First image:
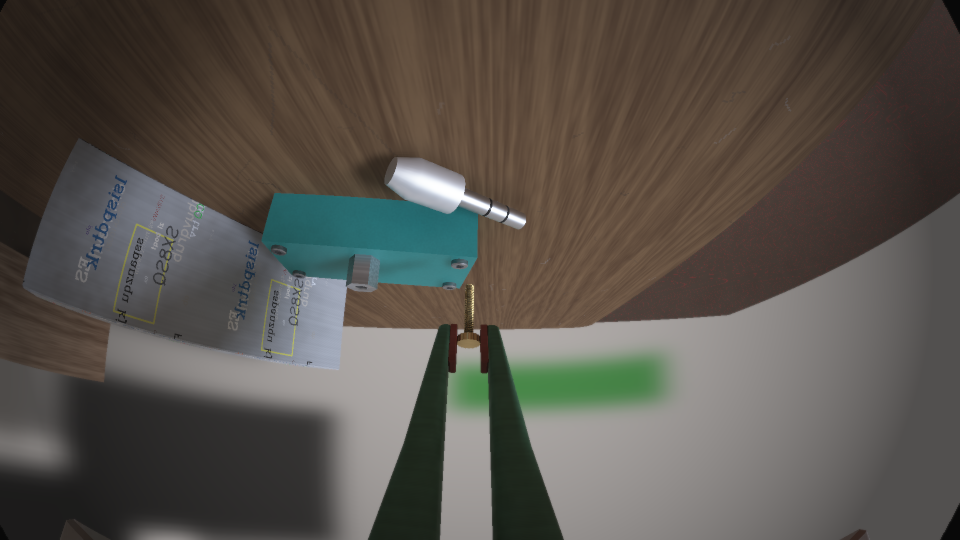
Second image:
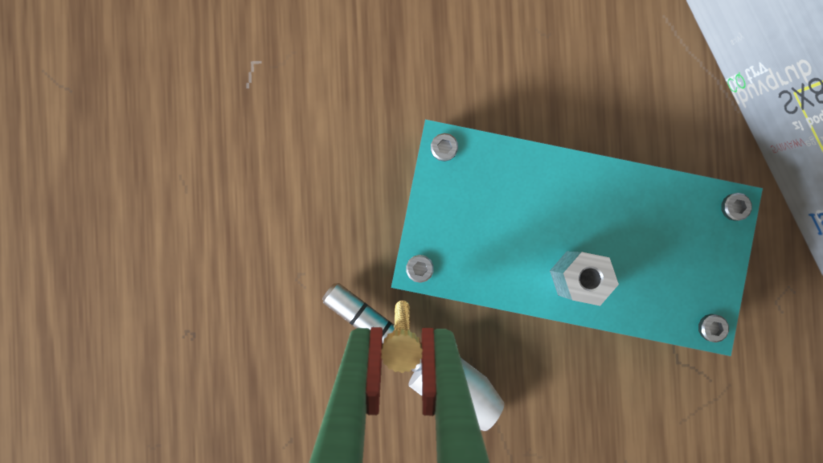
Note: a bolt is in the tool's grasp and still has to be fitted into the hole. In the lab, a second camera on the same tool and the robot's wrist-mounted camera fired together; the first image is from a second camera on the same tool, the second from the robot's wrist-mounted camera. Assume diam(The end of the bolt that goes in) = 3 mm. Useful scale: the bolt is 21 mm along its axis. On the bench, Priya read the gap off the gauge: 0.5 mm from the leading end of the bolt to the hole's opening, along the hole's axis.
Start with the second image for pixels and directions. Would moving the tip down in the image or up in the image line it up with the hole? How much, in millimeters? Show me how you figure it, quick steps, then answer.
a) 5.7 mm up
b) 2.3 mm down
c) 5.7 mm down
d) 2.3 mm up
Tip at [402, 306], hole at [590, 278]
Gap along the axis ≈ 0.5 mm
Pushed straight in, it lands at [402, 306]
Its miss has a component of 27.7 px down in the image
Scale that way ≈ 4.85 px/mm
Offset = 27.7 / 4.85 = 5.7 mm
Answer: a
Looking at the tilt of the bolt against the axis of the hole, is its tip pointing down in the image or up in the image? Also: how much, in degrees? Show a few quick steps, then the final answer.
Tip at [402, 306]
20 mm back along its center line: [401, 352]
If it were straight, that would be at [401, 320]
The difference has a component of 33.0 px down in the image
At about 5.88 px/mm, that's 33.0 / 5.88 = 5.6 mm
Its tail end leans asin(5.6 / 20) = 16° that way, so its tip points up in the image
Answer: 16 degrees up
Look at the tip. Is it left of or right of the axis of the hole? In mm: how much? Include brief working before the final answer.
Tip at [402, 306], hole at [590, 278]
Gap along the axis ≈ 0.5 mm
Pushed straight in, it lands at [402, 306]
Its miss has a component of 188.6 px left
Scale that way ≈ 4.83 px/mm
Offset = 188.6 / 4.83 = 39.0 mm
Answer: 39.0 mm left
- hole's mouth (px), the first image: [361, 287]
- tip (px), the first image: [469, 286]
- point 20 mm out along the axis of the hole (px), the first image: [356, 343]
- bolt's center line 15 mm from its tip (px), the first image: [468, 327]
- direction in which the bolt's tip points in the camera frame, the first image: [0.01, -0.81, 0.59]
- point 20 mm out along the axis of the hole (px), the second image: [628, 286]
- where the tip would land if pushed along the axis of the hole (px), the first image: [469, 284]
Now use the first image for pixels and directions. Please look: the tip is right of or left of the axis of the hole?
right
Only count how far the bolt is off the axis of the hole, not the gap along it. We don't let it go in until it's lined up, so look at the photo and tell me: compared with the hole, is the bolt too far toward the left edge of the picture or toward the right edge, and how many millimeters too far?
Toward the right edge, 37.2 mm
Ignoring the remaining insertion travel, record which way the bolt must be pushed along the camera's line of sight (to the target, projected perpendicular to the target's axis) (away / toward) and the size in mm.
Away, 13.1 mm
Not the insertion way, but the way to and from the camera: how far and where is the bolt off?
13.1 mm too close to the camera
